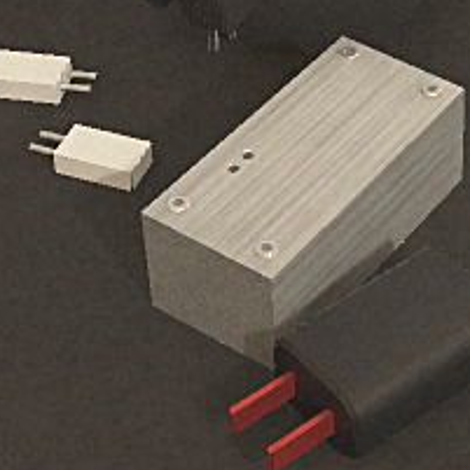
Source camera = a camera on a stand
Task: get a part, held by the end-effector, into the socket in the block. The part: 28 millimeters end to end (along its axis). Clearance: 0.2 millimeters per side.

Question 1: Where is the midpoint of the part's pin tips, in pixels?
(222, 42)
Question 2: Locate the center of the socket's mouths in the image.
(240, 161)
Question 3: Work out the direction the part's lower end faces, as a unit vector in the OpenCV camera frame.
[-0.01, 0.80, 0.61]
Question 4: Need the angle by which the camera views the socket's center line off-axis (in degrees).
48°
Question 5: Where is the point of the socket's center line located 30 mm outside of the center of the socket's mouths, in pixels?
(232, 54)
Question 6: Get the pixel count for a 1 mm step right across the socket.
4.6
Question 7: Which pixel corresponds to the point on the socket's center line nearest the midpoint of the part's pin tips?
(231, 35)
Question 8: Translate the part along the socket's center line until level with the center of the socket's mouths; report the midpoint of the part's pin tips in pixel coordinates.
(232, 167)
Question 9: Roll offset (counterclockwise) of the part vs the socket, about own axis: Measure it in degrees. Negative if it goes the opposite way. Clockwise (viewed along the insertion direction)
-3
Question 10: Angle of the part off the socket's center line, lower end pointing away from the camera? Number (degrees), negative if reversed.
-1
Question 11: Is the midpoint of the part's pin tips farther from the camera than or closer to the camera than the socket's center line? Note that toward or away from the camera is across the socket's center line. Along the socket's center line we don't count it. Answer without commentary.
closer
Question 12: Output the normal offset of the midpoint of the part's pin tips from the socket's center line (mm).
2.6 mm
